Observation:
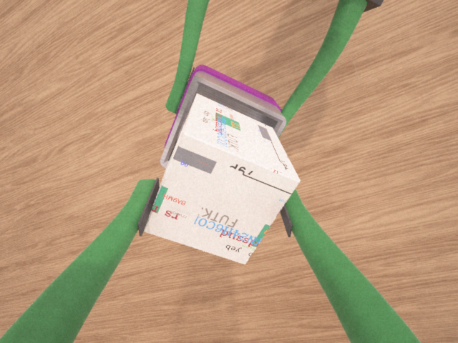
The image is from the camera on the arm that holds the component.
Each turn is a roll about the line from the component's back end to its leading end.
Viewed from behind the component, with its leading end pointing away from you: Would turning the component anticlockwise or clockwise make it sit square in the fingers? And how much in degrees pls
23° anticlockwise
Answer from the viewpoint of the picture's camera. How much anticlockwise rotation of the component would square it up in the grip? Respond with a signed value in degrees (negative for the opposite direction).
23
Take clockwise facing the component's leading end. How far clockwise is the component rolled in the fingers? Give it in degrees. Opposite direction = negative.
-23
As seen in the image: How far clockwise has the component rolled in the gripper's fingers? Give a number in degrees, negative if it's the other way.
23
